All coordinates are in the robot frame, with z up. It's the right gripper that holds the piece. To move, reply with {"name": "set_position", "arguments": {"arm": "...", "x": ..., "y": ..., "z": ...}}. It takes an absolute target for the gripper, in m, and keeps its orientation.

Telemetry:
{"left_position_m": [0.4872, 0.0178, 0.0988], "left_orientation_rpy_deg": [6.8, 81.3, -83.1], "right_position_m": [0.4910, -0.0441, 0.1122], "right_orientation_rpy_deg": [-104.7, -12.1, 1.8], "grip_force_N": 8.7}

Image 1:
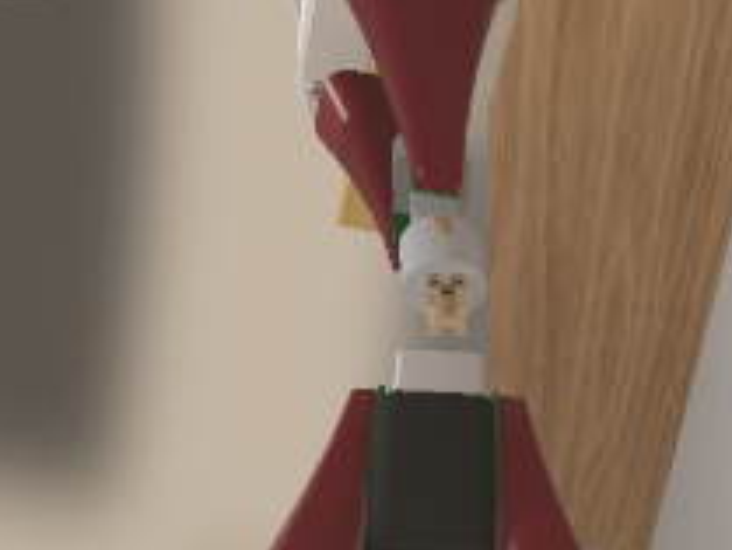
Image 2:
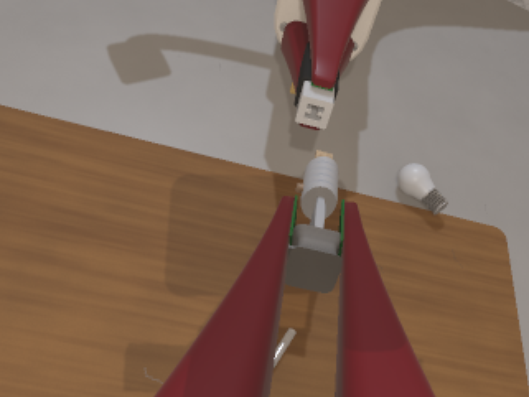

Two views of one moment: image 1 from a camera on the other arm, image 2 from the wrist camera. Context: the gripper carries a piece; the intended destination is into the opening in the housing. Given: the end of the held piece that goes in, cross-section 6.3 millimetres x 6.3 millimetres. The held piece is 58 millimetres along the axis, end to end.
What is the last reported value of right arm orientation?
[-104.7, -12.1, 1.8]
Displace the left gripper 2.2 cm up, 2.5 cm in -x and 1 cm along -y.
{"name": "set_position", "arguments": {"arm": "left", "x": 0.4622, "y": 0.0078, "z": 0.1208}}
